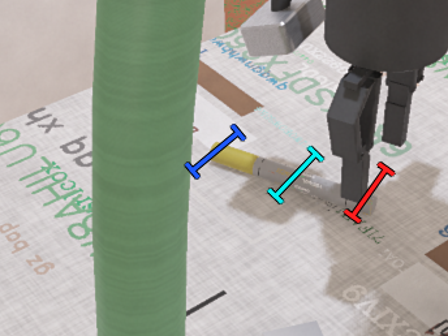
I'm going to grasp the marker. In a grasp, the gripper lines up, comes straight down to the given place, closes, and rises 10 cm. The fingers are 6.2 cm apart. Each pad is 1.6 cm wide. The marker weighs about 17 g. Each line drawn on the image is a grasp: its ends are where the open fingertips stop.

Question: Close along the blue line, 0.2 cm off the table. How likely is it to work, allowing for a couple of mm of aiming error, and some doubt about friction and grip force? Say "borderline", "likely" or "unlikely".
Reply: likely
